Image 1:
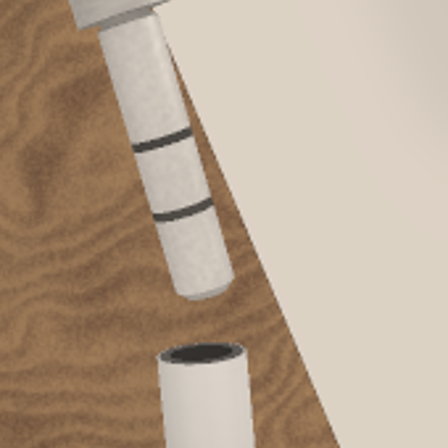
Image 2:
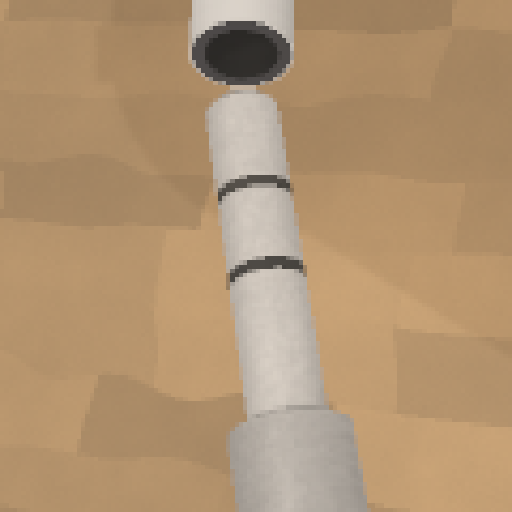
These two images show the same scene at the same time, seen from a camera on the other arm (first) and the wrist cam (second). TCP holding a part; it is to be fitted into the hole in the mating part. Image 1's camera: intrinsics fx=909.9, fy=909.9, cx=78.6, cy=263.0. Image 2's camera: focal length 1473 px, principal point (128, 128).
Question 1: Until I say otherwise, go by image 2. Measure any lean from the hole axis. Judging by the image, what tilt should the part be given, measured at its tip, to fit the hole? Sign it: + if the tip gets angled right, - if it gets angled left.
9°
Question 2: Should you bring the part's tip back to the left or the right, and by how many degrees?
The right, 9°
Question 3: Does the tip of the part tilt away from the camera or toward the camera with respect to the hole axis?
toward
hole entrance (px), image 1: (201, 353)
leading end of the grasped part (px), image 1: (207, 292)
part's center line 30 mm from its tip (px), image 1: (124, 14)
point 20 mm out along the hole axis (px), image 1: (183, 168)
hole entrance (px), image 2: (241, 54)
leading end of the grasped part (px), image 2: (240, 102)
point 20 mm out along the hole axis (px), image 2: (236, 237)
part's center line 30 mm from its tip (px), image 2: (290, 431)
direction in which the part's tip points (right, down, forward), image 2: [-0.09, -0.86, 0.50]
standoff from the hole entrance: 7 mm
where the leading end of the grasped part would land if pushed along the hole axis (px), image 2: (241, 44)
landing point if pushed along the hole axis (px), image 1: (213, 353)
